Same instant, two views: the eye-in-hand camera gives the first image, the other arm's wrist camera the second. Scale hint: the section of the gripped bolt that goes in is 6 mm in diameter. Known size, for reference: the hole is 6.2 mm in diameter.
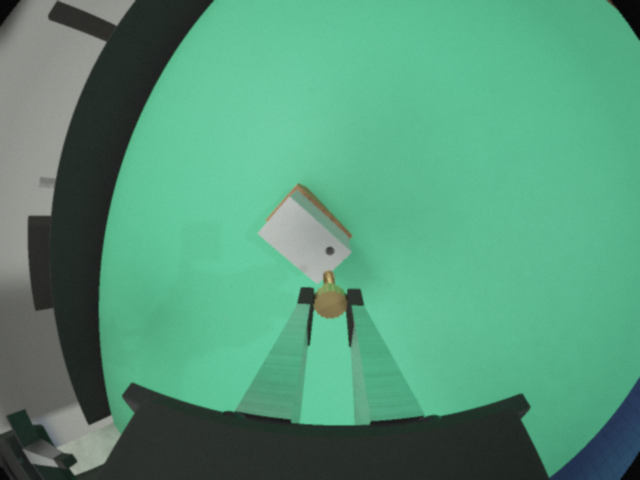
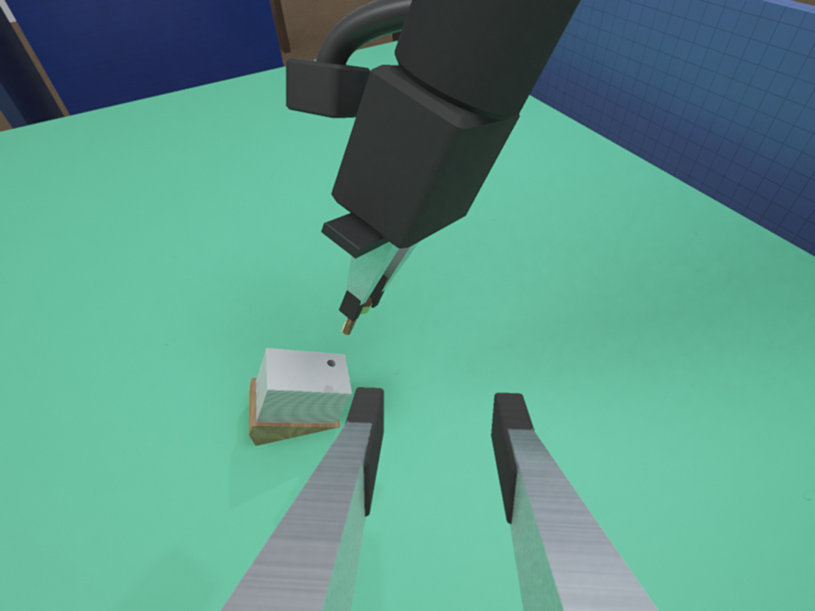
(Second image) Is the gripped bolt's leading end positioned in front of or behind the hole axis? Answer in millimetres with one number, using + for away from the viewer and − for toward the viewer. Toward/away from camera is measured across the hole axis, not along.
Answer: -1.0
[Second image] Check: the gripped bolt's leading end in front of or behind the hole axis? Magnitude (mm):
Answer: In front, 1.0 mm
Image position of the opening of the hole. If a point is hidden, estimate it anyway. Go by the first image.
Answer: [330, 251]
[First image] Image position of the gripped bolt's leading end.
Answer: [328, 275]
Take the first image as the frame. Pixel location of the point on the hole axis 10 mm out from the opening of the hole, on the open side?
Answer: [330, 257]
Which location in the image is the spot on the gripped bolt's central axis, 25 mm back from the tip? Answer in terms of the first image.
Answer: [330, 300]
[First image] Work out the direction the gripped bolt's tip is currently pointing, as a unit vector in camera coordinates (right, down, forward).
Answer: [0.02, -0.34, 0.94]
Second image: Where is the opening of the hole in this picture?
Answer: [331, 363]
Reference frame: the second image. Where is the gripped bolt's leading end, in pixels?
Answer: [346, 332]
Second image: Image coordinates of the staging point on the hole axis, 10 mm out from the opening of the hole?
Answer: [335, 353]
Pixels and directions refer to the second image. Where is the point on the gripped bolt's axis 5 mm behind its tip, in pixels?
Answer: [348, 326]
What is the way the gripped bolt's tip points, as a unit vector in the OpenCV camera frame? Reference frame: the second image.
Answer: [-0.39, 0.72, 0.57]
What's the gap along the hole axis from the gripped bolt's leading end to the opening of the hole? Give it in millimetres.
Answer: 32.4 mm
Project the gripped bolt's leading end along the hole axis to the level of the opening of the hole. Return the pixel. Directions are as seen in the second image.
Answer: [331, 364]
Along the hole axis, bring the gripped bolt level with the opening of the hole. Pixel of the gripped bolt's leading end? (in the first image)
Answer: [328, 252]
